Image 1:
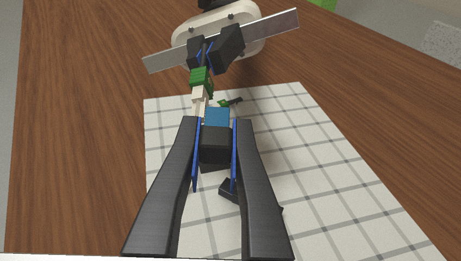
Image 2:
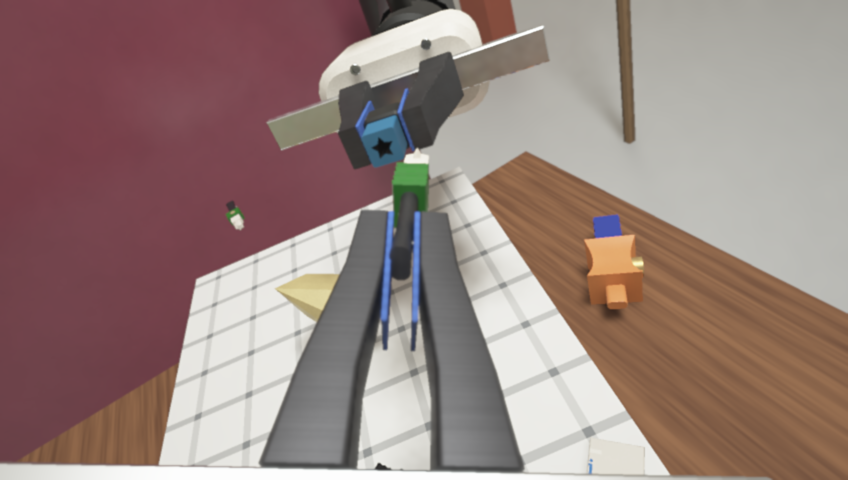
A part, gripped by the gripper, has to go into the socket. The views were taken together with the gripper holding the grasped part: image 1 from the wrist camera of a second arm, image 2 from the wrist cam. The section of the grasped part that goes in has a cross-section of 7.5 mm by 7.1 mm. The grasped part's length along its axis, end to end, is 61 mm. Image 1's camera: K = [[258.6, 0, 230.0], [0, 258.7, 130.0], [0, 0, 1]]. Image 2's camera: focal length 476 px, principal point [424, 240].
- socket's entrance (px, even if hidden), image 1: [217, 115]
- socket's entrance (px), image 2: [383, 147]
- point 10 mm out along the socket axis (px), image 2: [379, 159]
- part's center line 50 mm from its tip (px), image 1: [205, 60]
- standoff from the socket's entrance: 1.7 mm
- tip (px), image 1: [197, 120]
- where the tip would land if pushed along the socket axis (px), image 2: [417, 156]
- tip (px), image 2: [417, 158]
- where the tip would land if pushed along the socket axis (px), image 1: [197, 122]
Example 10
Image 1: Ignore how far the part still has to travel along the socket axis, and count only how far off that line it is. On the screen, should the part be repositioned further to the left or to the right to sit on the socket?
It should be repositioned further to the right.
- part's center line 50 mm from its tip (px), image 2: [404, 237]
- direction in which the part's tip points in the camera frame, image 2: [0.05, -0.53, 0.84]
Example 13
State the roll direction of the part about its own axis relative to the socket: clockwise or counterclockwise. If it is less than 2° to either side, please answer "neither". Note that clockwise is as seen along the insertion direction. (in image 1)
clockwise
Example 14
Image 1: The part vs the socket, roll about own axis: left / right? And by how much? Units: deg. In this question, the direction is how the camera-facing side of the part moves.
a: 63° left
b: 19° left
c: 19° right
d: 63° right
b
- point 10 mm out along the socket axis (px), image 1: [218, 100]
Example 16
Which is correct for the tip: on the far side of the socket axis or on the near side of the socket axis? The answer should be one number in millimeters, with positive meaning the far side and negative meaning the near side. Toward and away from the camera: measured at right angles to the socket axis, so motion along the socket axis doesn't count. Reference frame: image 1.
+7.1
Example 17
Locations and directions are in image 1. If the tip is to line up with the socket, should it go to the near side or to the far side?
near side
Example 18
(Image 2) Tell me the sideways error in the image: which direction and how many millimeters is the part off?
Right, 12.0 mm
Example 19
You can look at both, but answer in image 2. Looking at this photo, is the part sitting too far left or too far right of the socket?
It's sitting too far right.
